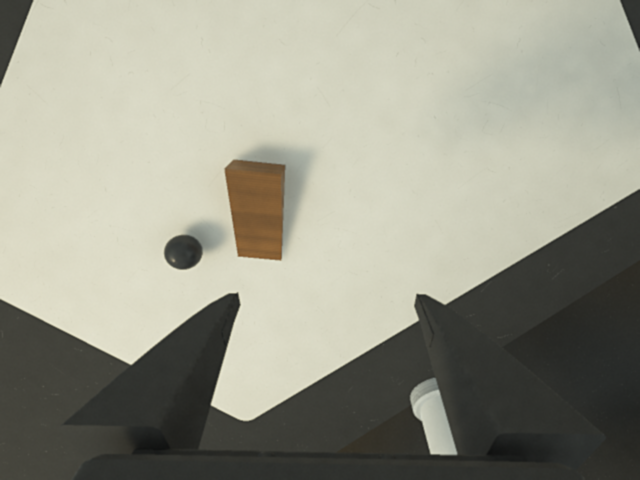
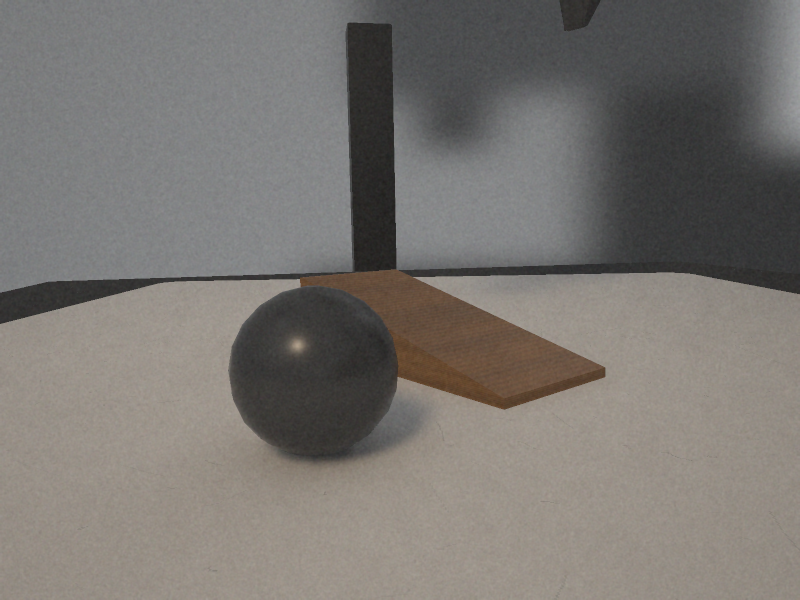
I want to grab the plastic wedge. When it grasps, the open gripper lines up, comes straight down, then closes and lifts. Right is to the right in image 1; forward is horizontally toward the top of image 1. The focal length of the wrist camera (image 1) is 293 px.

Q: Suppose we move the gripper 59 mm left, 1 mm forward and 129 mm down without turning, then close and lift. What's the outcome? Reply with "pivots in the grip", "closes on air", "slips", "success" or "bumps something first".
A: success

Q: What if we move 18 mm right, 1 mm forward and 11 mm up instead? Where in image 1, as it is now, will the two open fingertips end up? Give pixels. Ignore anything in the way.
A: [268, 311] and [456, 313]

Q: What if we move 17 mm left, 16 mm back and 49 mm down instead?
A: [236, 269] and [370, 269]

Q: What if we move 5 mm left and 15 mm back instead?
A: [234, 318] and [401, 319]

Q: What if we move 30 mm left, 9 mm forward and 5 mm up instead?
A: [177, 290] and [362, 291]

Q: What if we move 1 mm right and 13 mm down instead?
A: [247, 283] and [411, 284]

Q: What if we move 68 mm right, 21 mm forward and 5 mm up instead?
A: [367, 276] and [564, 277]

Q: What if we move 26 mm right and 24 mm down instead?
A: [291, 272] and [447, 273]

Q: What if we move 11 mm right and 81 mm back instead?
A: [271, 387] and [411, 389]
